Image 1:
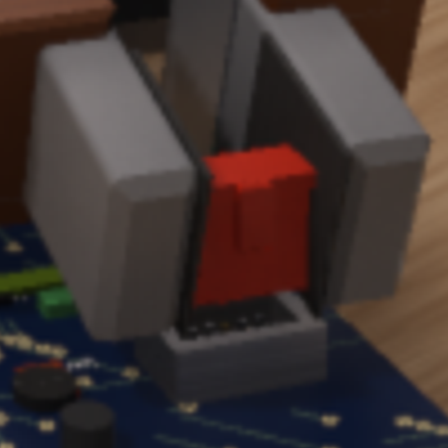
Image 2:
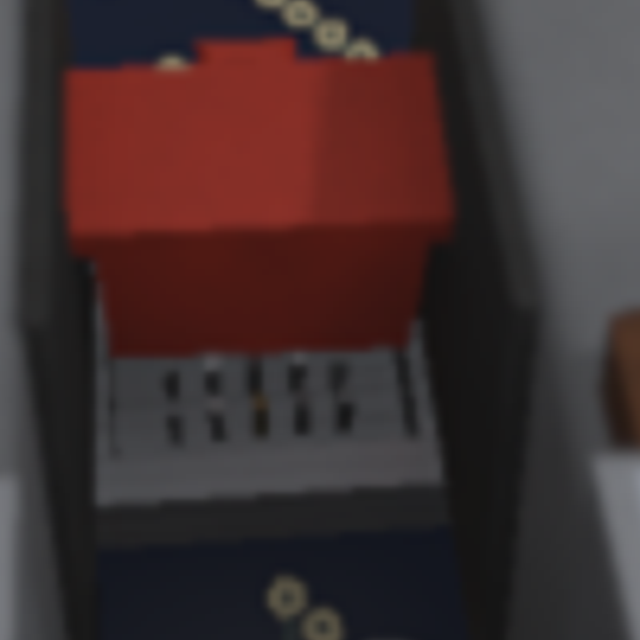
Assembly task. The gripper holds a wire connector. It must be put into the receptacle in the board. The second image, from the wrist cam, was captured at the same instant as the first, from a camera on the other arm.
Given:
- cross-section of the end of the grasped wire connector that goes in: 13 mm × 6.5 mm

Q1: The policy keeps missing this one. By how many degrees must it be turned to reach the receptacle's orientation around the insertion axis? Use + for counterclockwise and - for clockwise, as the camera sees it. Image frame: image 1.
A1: 2°

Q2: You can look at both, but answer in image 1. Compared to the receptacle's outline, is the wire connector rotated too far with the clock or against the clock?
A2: with

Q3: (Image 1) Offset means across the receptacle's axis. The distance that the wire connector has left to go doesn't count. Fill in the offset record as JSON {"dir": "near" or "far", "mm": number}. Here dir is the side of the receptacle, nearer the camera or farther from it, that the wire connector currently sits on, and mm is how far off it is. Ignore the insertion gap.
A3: {"dir": "near", "mm": 1.8}

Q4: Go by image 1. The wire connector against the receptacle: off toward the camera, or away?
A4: toward the camera

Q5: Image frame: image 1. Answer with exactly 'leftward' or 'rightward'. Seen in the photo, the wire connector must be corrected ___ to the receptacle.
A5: leftward

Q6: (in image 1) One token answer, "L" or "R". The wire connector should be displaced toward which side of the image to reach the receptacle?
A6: L

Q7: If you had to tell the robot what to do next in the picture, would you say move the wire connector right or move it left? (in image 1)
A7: I'd say move it left.
